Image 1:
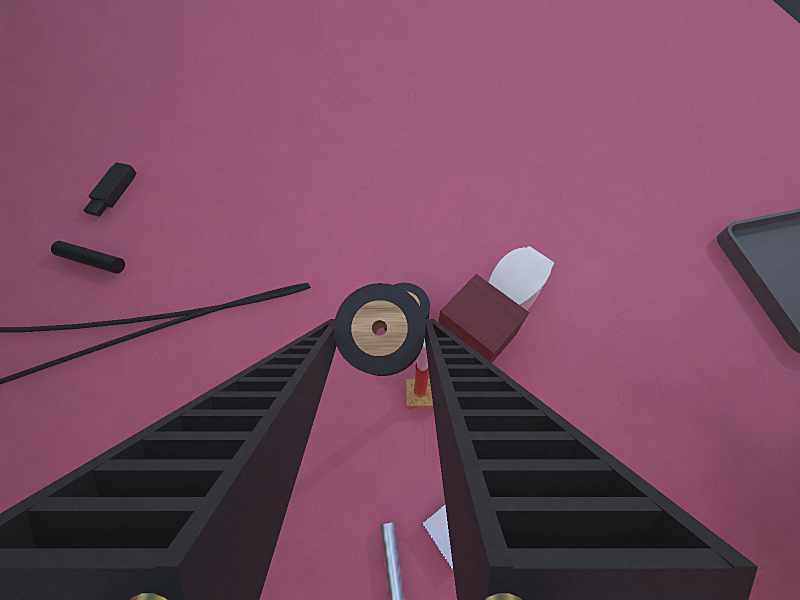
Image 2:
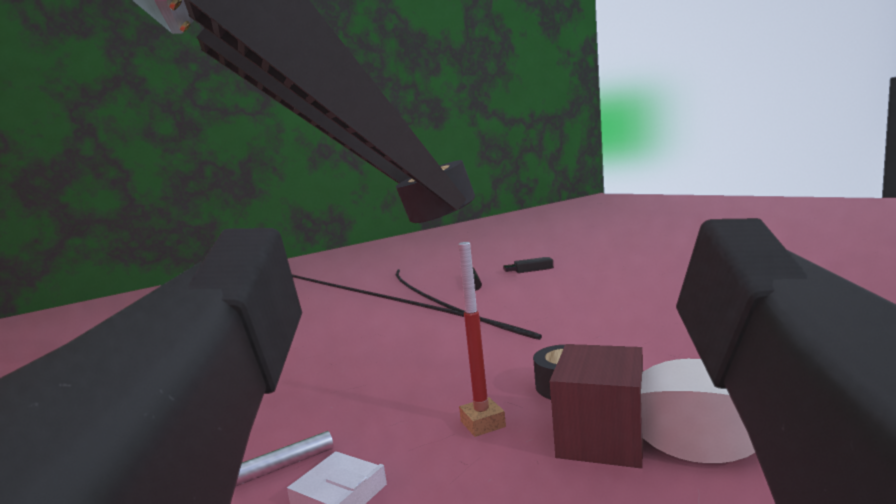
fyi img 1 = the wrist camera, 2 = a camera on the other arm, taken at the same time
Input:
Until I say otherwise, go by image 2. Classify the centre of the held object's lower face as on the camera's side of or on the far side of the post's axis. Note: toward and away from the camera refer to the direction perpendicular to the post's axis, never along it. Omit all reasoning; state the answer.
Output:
far side
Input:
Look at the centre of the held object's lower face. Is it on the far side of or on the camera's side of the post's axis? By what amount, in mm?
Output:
far side, 15.6 mm
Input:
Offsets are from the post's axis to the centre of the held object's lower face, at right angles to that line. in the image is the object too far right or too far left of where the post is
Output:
too far left
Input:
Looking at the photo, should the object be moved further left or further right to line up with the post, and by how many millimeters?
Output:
Further right, 8.1 mm
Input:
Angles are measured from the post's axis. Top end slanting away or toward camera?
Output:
toward
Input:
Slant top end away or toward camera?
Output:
away
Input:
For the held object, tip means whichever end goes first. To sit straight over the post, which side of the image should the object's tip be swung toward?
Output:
Left
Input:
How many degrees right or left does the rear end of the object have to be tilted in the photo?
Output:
14.7° right.
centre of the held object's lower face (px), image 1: (383, 334)
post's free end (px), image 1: (424, 342)
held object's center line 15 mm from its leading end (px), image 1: (380, 329)
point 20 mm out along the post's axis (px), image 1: (426, 323)
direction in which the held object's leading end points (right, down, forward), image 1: [0.04, 0.21, 0.98]
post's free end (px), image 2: (464, 243)
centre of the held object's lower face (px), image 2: (442, 209)
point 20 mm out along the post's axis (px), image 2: (459, 198)
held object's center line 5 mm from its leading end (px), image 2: (439, 199)
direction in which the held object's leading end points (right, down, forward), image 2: [0.35, 0.89, 0.28]
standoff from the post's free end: 14.3 mm
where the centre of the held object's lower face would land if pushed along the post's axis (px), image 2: (446, 239)
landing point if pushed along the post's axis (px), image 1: (384, 346)
